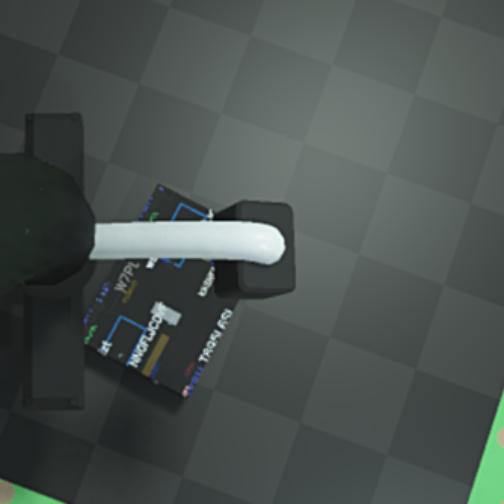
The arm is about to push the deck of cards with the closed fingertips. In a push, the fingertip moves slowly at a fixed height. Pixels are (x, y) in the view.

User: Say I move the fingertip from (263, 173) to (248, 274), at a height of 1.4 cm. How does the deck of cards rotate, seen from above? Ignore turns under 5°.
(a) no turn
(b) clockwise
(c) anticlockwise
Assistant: b

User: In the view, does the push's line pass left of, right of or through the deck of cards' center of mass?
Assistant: Right of it

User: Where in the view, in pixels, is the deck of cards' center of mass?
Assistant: (172, 291)

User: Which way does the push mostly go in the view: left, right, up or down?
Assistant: down
